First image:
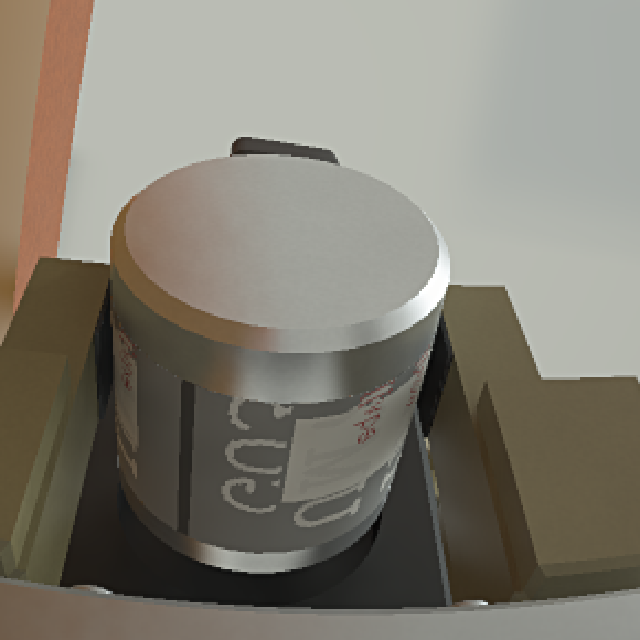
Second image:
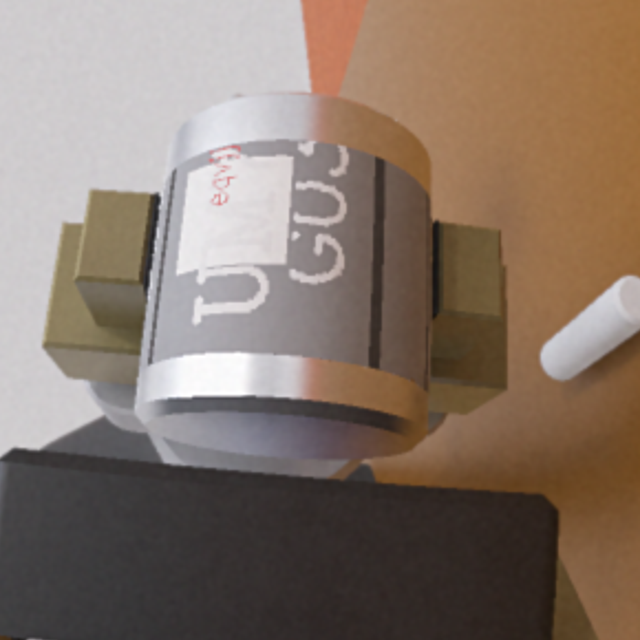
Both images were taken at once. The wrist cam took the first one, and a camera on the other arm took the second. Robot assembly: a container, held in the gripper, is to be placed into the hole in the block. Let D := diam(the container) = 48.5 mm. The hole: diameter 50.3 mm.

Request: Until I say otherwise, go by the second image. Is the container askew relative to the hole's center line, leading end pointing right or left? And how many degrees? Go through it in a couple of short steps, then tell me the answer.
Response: Leading end at (279, 439)
50 mm back along its center line: (299, 169)
If it were straight, that would be at (299, 170)
The difference has a component of 0.4 px left
At about 5.42 px/mm, that's 0.4 / 5.42 = 0.1 mm
Its rear end leans asin(0.1 / 50) = 0° that way
So: 0°
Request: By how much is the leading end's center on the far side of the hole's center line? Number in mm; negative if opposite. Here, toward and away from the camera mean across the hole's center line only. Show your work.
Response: The second image: leading end at (279, 439), hole at (275, 498)
The first image: leading end at (254, 467), hole at (250, 495)
Let g be the gap along the axis, d the offset away from the second image's camera, and s the offset to the right in the second image
s ≈ 0.0 mm
In the second image it looks 9.8 mm out along the axis: 1.0 g - 0.09 d = 9.8
In the first image it looks 5.3 mm out along the axis: 0.61 g - 0.79 d - 0.01 s = 5.3
Solving: g = 9.9 mm, d = 0.9 mm
So: 0.9
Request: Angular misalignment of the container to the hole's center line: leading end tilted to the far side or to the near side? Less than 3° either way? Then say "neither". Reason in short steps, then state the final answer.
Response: Leading end at (279, 439)
50 mm back along its center line: (299, 169)
If it were straight, that would be at (299, 170)
The difference has a component of 0.9 px to the near side
At about 2.62 px/mm, that's 0.9 / 2.62 = 0.3 mm
Its rear end leans asin(0.3 / 50) = 0° that way
So: neither
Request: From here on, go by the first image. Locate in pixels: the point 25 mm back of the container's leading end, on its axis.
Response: (266, 369)
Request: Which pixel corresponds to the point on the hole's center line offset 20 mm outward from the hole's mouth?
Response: (259, 427)
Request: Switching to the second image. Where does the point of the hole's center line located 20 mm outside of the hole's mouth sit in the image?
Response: (284, 379)
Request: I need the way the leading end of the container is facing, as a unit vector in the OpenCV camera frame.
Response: [-0.09, 0.97, -0.24]
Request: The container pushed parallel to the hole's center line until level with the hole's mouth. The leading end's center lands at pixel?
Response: (274, 499)
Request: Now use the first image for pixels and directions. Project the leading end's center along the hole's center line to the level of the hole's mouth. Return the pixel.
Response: (250, 499)
